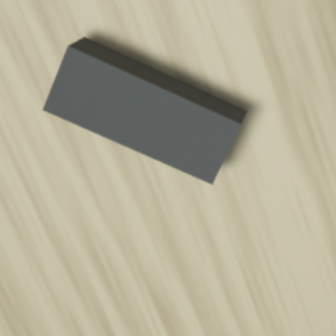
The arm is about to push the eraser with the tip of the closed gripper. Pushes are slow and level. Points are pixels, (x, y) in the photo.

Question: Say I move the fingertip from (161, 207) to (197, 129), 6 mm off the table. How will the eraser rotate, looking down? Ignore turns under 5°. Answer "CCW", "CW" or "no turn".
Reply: CCW
